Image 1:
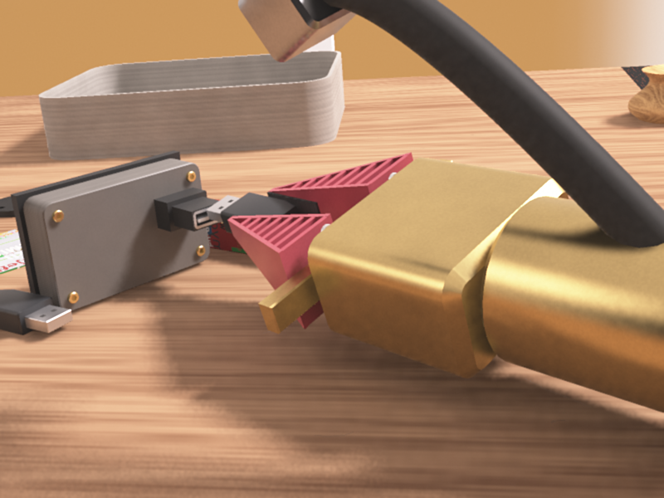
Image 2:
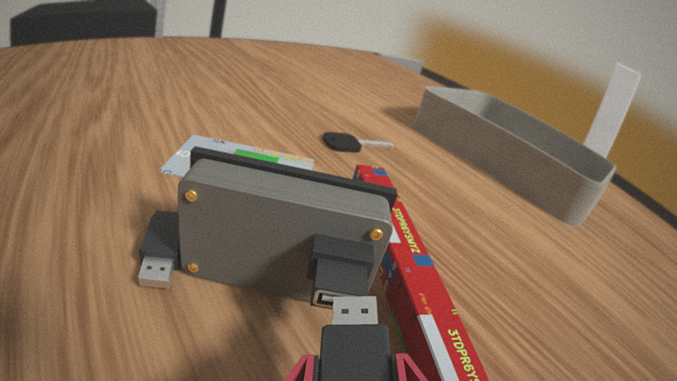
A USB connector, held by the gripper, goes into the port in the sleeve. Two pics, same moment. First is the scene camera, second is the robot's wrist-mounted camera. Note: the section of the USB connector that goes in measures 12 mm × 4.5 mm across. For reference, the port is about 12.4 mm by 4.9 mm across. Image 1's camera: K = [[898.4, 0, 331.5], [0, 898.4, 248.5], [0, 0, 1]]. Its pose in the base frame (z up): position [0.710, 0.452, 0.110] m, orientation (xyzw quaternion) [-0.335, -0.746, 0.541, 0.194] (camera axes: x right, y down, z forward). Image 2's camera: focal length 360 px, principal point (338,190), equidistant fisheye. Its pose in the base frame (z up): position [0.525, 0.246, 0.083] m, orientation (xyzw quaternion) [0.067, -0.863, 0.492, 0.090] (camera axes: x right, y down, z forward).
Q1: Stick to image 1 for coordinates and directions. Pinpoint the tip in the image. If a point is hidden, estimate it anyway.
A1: (218,207)
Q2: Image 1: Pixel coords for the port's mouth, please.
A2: (208,216)
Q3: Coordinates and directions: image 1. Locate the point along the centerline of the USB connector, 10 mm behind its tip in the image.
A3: (234,211)
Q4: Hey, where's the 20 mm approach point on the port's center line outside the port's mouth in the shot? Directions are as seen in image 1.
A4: (241,225)
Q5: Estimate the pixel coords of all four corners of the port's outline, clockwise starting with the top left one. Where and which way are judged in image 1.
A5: (195,214), (220,206), (221,218), (196,226)
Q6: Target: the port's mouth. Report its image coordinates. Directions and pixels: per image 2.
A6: (338,301)
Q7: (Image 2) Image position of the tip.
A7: (354,301)
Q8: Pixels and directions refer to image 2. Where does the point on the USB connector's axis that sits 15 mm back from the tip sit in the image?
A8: (355,343)
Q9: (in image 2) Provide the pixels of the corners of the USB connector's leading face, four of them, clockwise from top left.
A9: (333,296), (376,295), (375,306), (334,306)
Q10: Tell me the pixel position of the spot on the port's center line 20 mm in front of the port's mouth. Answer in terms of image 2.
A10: (336,358)
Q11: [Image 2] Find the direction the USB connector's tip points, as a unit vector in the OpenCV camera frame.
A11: [0.03, -0.51, 0.86]
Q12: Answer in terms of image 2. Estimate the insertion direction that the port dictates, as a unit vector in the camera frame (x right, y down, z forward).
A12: [0.03, -0.51, 0.86]
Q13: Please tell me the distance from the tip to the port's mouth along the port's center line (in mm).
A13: 1.7
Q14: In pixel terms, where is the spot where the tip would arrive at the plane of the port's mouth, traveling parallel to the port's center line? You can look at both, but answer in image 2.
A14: (354,297)
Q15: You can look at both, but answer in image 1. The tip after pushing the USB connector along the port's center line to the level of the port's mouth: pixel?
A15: (215,206)
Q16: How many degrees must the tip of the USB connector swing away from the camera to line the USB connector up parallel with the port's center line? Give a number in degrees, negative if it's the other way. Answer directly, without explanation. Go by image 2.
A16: 0
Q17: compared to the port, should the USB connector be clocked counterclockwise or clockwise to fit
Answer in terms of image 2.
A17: clockwise
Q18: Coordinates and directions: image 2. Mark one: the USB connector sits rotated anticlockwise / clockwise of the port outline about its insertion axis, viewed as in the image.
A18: anticlockwise
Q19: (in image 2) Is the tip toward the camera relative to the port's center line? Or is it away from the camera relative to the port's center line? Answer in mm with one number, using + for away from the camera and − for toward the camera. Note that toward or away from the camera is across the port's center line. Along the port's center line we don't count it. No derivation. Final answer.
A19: -2.0
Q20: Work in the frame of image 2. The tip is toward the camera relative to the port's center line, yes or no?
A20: Yes
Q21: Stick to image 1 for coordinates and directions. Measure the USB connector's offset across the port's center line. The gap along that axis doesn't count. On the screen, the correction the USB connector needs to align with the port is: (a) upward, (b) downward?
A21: (b) downward
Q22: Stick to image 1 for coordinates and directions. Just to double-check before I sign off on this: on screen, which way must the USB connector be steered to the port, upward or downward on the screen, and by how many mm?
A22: Downward, 4.5 mm
